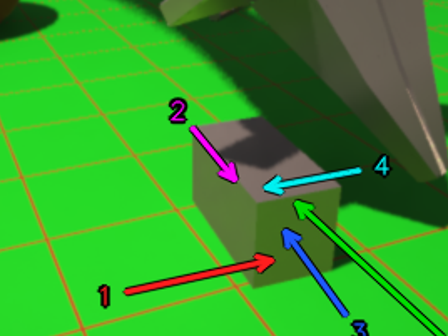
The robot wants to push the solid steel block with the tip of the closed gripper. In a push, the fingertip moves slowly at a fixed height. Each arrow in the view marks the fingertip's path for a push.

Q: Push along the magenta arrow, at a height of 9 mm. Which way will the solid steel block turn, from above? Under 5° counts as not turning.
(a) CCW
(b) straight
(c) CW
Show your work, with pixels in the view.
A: The push goes from (192, 128) to (234, 179).
In the view, it goes mostly down.
The center of mass is at (257, 194). Projected to the push's height, it's at (257, 206).
The push's line passes through the center of mass.
Pushing down, through the center of mass, slides it with almost no turn.
Answer: b
